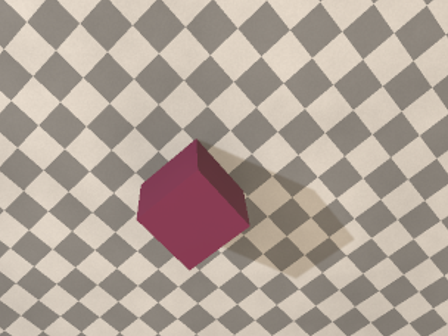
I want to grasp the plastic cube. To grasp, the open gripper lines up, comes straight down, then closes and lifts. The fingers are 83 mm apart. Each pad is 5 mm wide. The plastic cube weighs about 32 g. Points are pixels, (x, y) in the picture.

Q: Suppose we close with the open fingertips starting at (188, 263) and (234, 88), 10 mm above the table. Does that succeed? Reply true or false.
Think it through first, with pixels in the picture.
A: Way in: clear.
The fingers overlap it by 23 mm from their tips.
Width at the pads: 41 mm
Once gripped, the pads press on it about 15° from head-on.
Weight: about 32 g
Center of mass: (192, 204), 7 mm horizontally from the middle of where it's gripped
The pads can hold that.
Answer: true
